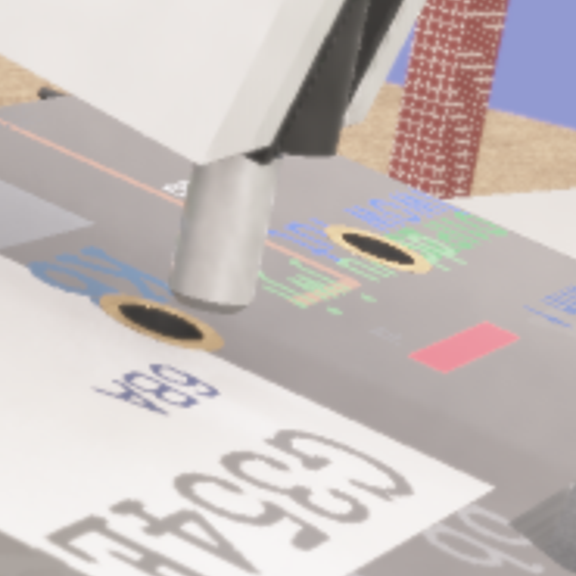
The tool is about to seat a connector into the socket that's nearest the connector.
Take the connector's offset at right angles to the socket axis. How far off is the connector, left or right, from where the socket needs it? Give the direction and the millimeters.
2.4 mm right
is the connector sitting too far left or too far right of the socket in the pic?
too far right
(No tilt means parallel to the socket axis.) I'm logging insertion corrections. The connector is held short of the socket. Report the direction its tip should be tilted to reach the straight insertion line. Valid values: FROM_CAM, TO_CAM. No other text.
FROM_CAM
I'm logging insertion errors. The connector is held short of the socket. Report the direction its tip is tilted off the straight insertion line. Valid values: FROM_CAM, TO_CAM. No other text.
TO_CAM
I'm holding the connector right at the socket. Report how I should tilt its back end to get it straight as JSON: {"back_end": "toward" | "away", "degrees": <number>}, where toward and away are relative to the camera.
{"back_end": "toward", "degrees": 5}
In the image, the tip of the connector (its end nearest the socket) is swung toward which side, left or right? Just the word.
right
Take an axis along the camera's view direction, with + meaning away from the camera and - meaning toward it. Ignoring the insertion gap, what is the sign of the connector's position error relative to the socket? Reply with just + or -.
-
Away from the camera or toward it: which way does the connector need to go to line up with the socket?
away
